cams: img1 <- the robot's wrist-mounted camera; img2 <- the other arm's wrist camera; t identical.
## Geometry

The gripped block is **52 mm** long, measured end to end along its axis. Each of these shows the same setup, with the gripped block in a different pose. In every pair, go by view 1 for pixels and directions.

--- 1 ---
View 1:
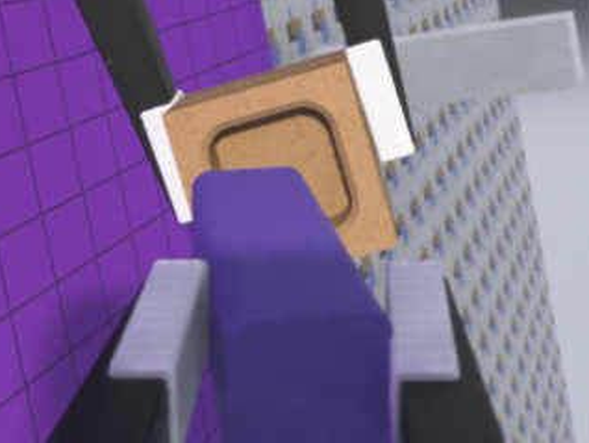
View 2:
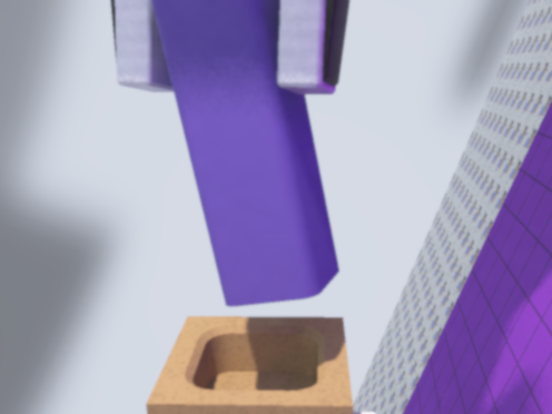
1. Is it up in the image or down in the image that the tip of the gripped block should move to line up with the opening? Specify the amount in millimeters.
Up, 3.9 mm
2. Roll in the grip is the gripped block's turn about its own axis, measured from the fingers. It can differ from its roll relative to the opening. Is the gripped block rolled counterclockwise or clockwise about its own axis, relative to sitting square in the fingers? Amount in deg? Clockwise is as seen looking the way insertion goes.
0 degrees
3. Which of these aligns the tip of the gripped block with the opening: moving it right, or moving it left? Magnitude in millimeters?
Right, 3.7 mm

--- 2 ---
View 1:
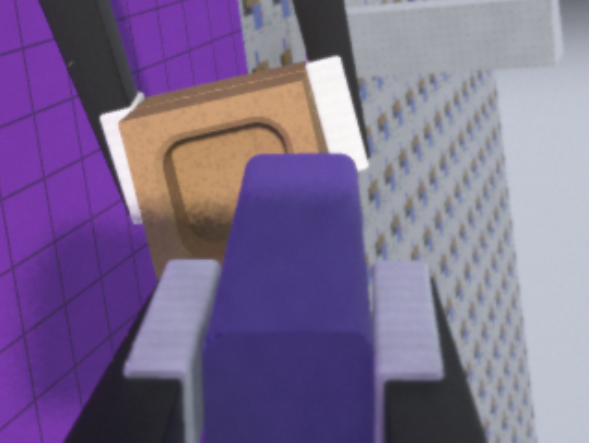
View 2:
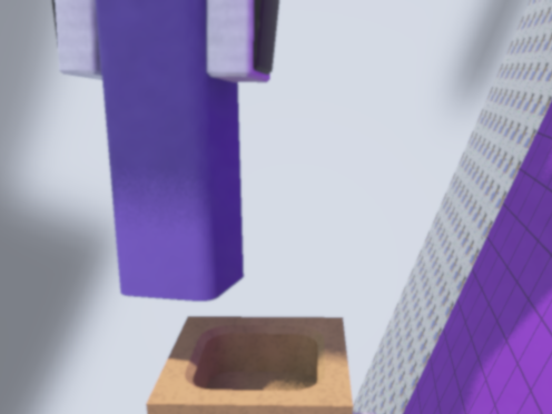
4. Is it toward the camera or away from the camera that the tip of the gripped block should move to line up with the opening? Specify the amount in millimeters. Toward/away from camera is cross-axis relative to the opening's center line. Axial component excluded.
Away, 5.1 mm
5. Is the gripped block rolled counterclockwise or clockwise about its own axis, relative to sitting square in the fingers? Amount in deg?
0 degrees
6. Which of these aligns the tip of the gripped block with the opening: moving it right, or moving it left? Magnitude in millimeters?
Left, 11.3 mm

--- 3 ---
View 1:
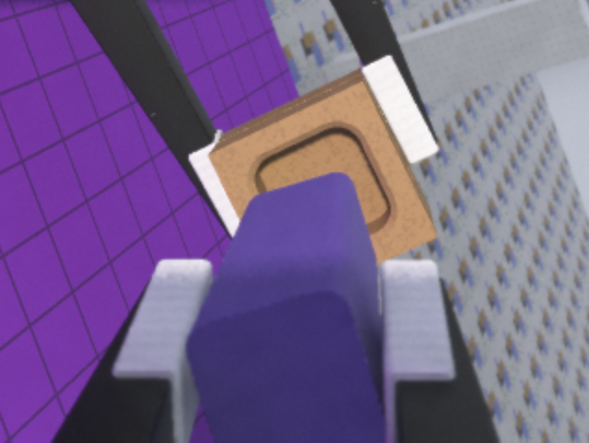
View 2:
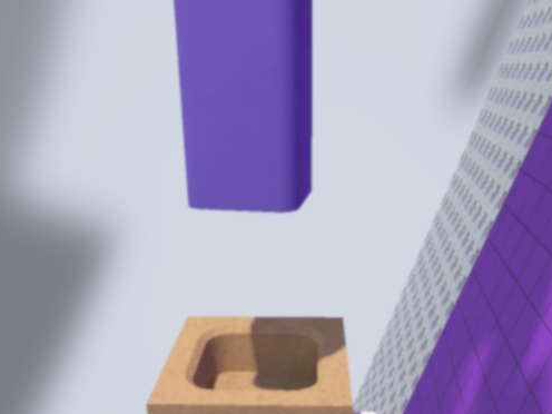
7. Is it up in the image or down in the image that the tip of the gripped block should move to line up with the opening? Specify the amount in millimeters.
Down, 0.8 mm
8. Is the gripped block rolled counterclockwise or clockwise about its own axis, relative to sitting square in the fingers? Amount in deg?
Counterclockwise, 17 degrees
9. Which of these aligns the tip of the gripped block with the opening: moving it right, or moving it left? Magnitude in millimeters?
Right, 0.5 mm

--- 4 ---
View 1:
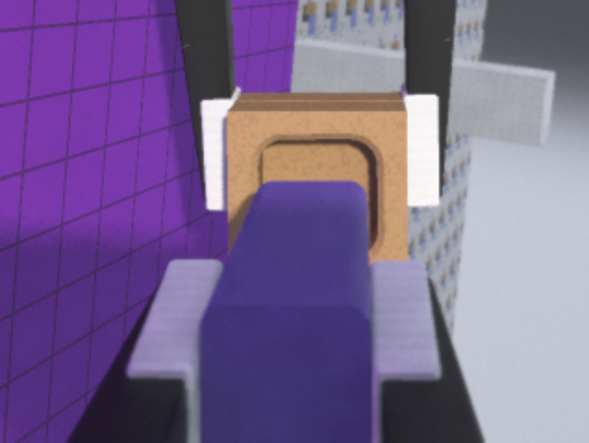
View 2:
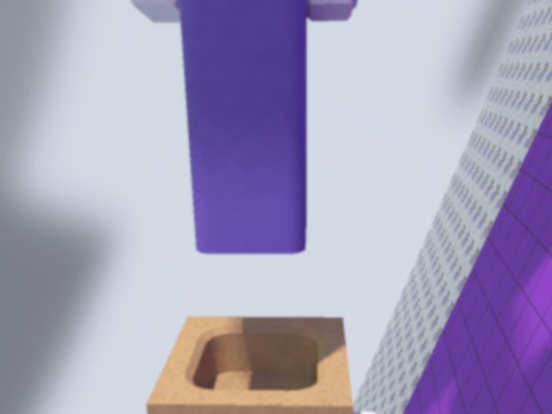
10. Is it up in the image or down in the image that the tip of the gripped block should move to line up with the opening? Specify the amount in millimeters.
0.0 mm
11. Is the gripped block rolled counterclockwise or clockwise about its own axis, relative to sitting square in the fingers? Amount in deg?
0 degrees
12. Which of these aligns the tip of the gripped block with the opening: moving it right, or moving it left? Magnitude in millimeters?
0.0 mm

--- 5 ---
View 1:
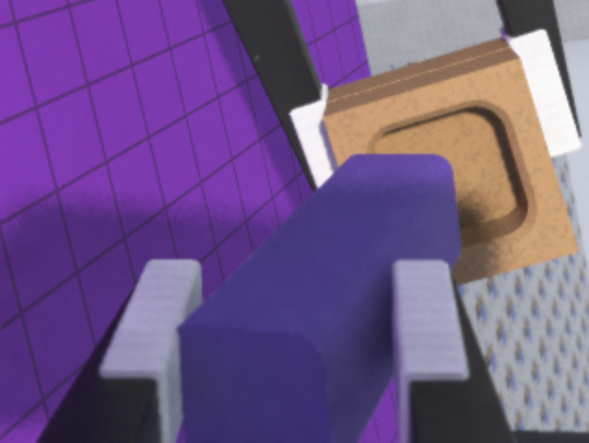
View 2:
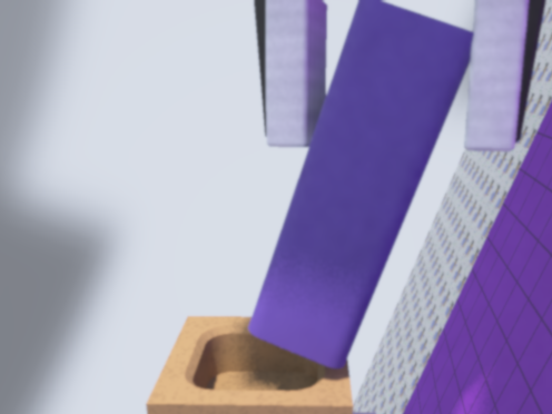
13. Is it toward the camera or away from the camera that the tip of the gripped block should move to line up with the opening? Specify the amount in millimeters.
Toward, 1.2 mm
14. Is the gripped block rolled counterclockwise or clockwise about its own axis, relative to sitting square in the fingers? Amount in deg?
Counterclockwise, 7 degrees
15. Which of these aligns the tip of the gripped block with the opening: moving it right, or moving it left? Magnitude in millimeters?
Right, 7.9 mm
